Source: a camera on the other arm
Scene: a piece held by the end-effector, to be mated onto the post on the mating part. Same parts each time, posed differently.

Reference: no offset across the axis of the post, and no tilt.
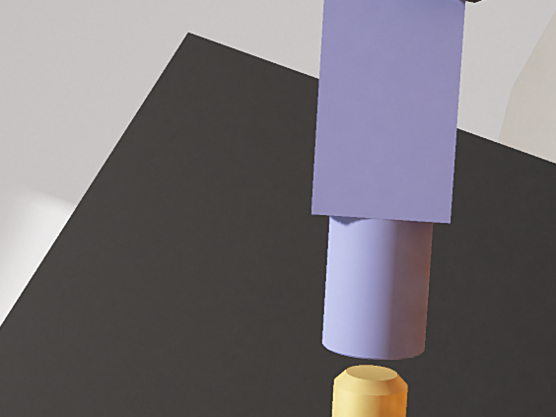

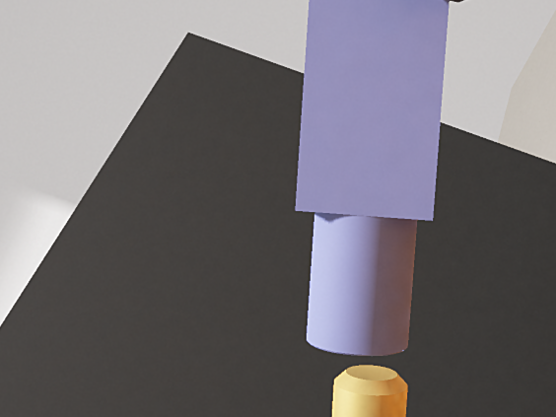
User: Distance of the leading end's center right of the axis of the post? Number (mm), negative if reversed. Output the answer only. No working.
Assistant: -3.0
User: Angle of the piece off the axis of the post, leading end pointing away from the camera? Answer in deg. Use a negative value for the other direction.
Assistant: 0
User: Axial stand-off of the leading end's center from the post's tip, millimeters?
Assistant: 5.1 mm

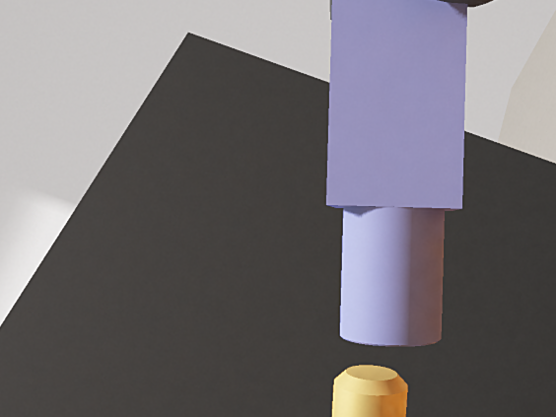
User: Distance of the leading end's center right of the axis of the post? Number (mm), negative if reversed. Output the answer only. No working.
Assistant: 3.0
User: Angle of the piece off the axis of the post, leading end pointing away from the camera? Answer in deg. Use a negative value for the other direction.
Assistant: -3
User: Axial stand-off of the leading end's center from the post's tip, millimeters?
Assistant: 6.4 mm

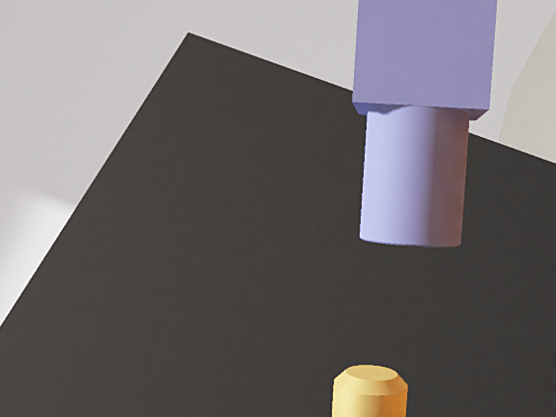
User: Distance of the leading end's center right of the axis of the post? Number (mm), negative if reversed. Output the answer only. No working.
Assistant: 5.4
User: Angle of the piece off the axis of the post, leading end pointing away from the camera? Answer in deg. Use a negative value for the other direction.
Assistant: 0
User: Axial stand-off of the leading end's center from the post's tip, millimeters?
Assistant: 24.1 mm

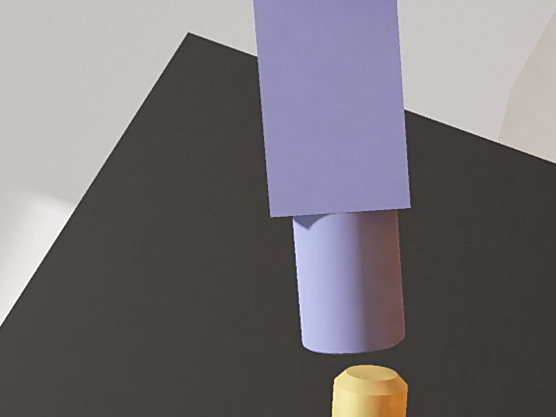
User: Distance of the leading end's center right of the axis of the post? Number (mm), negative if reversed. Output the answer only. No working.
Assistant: -3.5
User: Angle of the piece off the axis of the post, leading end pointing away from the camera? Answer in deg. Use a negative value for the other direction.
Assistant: 1
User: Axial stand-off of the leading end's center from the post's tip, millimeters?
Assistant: 6.0 mm

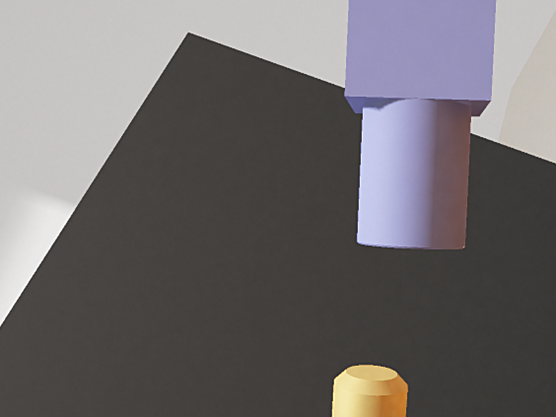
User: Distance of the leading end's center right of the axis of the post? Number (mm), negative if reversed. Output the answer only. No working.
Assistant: 5.5
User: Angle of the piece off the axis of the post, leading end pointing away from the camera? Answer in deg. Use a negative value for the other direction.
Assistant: -2
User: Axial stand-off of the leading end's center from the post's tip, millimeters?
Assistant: 24.1 mm

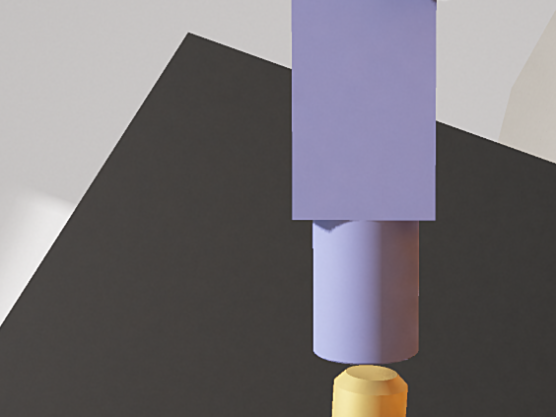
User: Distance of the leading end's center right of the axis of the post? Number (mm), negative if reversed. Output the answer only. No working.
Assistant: -1.3
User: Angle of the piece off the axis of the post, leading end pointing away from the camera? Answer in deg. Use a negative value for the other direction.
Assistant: 0
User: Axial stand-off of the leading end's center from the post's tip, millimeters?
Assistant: 4.7 mm

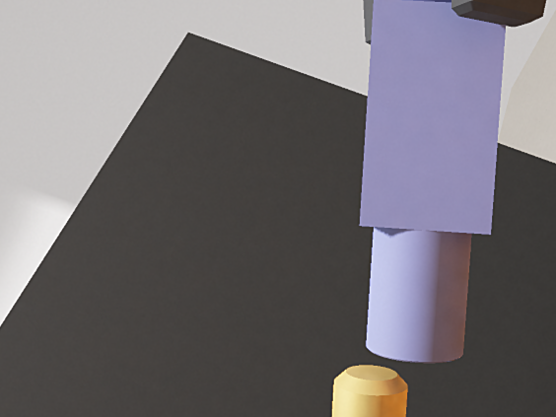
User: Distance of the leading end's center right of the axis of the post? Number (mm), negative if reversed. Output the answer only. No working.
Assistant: 7.7
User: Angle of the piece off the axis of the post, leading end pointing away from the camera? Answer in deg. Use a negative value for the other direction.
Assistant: 0
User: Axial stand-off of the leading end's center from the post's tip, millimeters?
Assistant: 3.0 mm
